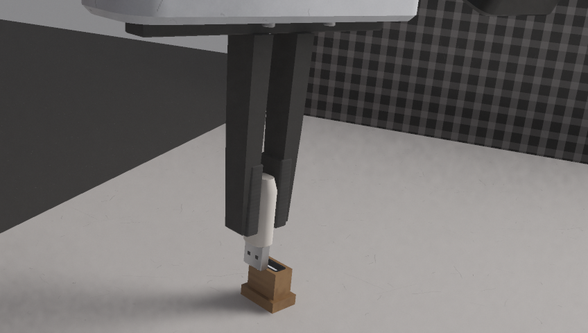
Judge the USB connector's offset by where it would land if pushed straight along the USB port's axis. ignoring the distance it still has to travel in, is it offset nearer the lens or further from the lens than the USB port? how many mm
nearer the lens, 2.5 mm

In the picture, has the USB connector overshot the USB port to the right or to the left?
It has overshot to the left.

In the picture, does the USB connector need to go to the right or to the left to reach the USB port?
It needs to go to the right.
